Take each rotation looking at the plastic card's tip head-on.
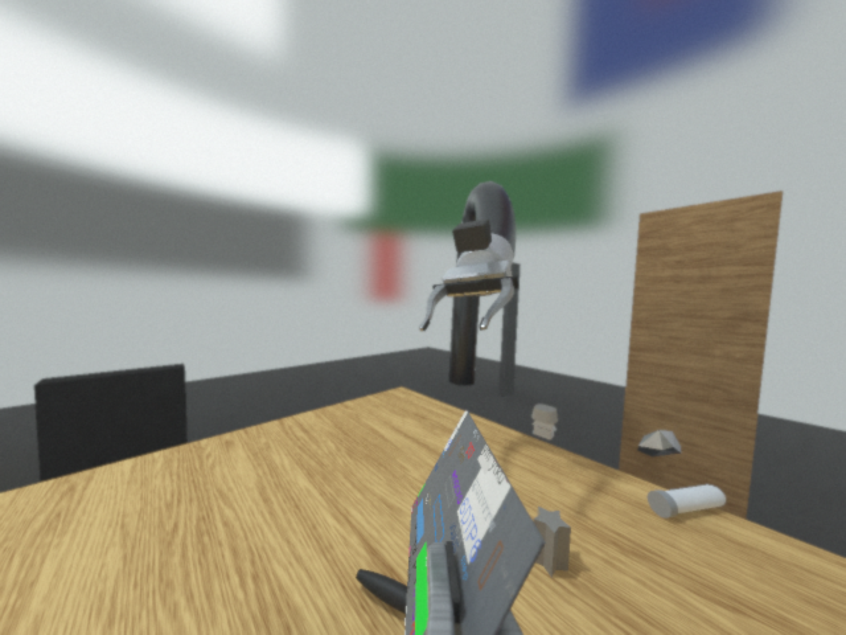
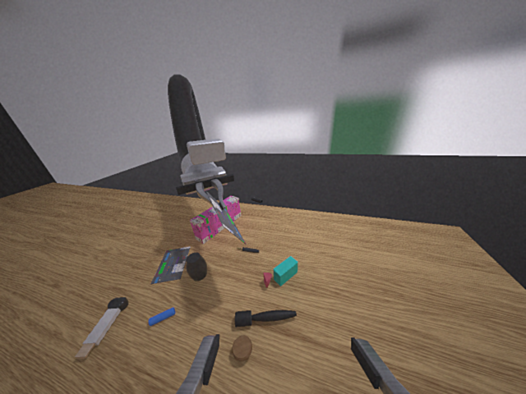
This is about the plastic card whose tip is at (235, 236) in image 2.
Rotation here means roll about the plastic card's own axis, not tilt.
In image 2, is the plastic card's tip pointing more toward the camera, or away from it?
toward

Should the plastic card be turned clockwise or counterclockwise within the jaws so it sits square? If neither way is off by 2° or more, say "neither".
clockwise
